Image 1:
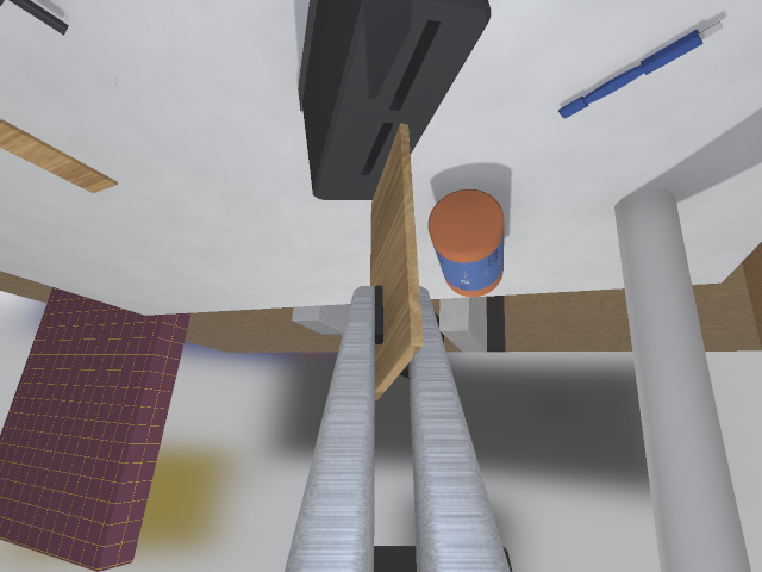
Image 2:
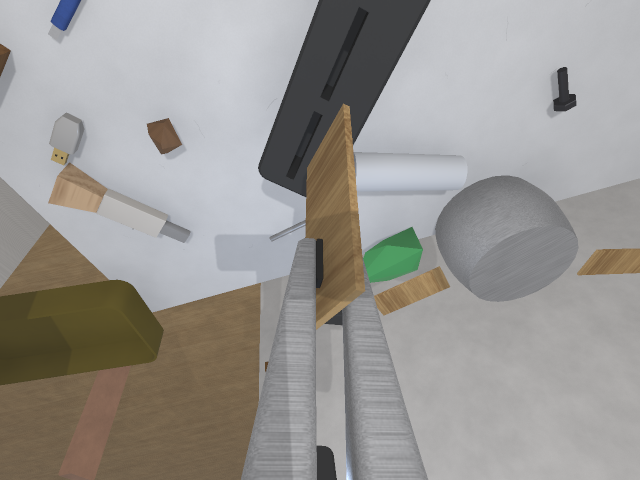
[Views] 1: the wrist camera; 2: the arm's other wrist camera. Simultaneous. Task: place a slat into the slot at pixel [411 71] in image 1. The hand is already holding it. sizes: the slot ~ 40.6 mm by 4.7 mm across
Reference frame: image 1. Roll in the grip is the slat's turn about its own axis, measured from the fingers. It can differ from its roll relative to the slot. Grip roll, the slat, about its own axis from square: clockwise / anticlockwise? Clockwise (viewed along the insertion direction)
Clockwise
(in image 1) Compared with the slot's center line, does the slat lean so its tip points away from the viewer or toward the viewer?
Away
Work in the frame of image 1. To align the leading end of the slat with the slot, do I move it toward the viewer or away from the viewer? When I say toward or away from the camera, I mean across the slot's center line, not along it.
Toward
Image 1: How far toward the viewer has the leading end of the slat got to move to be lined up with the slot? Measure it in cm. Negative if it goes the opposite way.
1.39
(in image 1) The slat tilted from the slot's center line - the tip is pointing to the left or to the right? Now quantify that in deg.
Right, 4.7 degrees
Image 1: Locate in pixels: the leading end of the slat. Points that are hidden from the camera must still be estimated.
(388, 167)
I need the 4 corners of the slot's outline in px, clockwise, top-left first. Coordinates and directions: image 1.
(428, 20), (441, 22), (399, 111), (388, 110)
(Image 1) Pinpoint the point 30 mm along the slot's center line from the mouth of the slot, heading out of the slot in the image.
(426, 143)
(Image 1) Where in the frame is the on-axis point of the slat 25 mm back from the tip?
(388, 214)
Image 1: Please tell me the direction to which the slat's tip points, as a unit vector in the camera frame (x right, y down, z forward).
[0.00, -0.83, 0.56]
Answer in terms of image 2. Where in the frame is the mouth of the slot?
(303, 147)
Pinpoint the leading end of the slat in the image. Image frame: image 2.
(326, 139)
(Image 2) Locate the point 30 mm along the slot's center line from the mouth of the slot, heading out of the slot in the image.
(294, 170)
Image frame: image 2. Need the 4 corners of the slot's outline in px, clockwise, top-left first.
(314, 111), (322, 115), (293, 179), (285, 176)
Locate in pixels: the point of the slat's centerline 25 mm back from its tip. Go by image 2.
(327, 179)
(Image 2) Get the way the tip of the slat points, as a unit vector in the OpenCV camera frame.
[0.00, -0.83, 0.56]
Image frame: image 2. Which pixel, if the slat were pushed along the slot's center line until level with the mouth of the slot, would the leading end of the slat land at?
(330, 121)
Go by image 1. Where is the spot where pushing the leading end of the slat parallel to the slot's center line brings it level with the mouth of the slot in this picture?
(377, 107)
